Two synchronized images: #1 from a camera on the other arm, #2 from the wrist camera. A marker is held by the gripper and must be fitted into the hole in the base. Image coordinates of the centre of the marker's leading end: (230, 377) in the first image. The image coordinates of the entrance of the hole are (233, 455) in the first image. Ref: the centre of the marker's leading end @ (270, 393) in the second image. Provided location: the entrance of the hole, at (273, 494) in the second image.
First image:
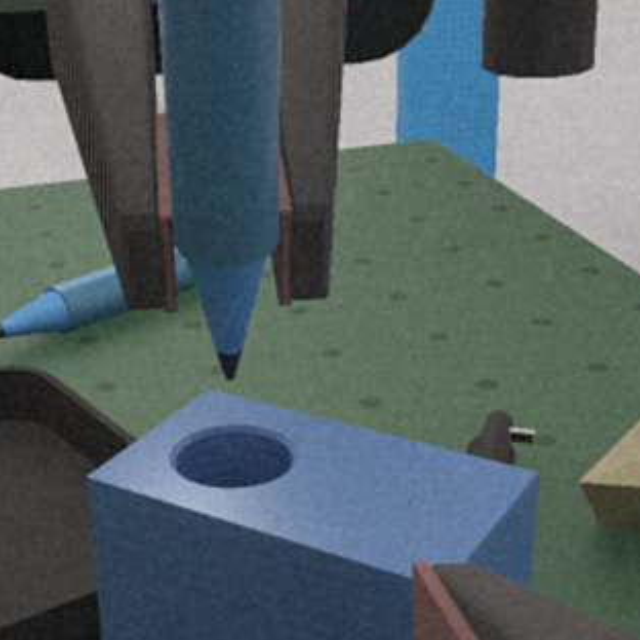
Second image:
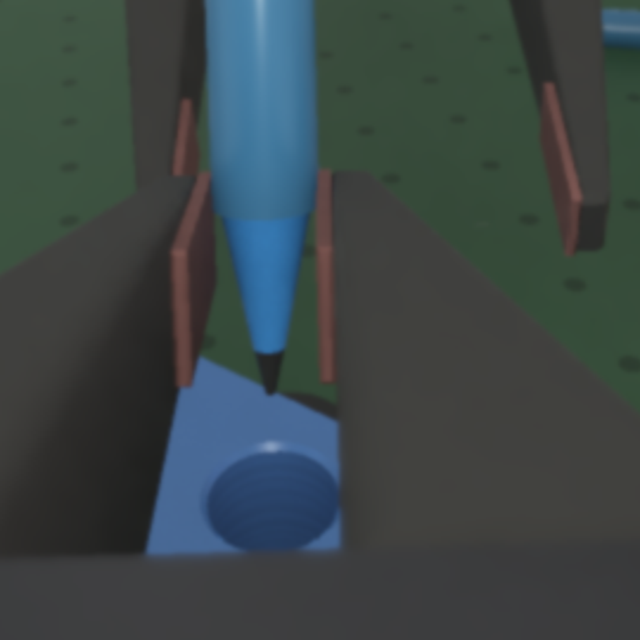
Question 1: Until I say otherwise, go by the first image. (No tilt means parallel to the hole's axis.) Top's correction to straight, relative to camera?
16.3° away from the camera.

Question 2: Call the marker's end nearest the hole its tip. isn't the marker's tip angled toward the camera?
no

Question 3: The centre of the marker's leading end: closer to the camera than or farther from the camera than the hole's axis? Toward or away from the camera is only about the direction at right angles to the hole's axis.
closer

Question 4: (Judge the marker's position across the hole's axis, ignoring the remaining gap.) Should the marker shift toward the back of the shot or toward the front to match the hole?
Toward the back
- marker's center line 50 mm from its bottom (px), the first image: (222, 106)
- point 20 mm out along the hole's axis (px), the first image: (229, 346)
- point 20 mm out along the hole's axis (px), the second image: (267, 384)
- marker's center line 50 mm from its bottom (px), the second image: (261, 56)
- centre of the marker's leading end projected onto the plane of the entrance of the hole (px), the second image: (274, 478)
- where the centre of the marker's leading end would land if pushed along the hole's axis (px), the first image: (233, 464)
